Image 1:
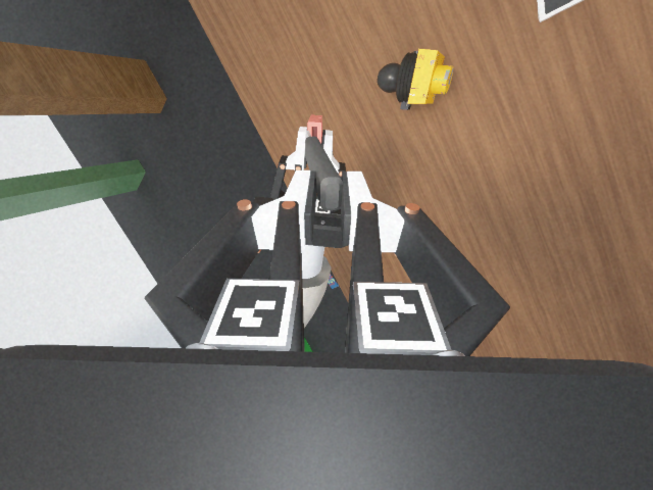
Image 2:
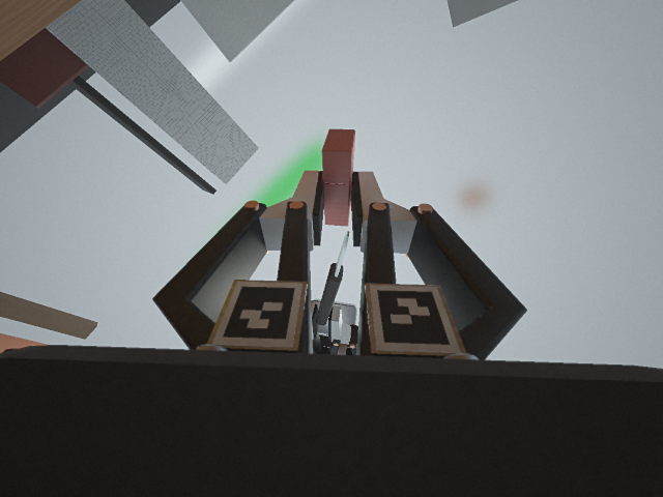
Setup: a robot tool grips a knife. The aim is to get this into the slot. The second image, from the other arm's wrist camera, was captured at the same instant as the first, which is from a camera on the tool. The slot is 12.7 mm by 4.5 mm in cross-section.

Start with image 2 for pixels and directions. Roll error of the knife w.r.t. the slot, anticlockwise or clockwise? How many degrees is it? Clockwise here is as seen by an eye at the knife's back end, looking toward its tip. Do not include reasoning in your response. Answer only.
0°
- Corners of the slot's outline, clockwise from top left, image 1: (311, 126), (317, 126), (317, 142), (312, 142)
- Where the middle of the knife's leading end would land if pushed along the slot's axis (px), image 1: (308, 130)
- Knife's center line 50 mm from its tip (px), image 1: (314, 153)
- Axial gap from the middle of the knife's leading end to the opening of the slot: 18 mm
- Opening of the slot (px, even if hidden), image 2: (338, 212)
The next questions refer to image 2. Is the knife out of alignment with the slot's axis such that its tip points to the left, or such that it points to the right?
Right
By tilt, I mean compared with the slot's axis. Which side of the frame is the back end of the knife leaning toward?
Left
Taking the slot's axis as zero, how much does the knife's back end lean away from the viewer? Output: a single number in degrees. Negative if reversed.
1
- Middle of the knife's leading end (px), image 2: (348, 233)
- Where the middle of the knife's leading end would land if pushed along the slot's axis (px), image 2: (349, 209)
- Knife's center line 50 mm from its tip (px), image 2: (333, 280)
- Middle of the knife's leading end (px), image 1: (306, 135)
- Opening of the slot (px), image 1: (314, 134)
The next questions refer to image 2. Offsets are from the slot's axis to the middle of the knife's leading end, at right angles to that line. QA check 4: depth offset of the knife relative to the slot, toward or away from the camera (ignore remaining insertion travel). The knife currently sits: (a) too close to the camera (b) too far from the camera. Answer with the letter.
b
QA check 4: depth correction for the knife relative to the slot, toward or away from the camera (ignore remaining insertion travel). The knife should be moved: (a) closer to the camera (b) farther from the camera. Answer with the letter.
a
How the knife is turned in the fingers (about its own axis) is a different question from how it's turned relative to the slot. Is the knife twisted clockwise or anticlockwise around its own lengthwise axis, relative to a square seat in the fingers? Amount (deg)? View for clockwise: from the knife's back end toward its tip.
0°
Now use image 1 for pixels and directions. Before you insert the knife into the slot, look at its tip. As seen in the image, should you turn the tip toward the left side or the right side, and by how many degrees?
The right side, 10 degrees
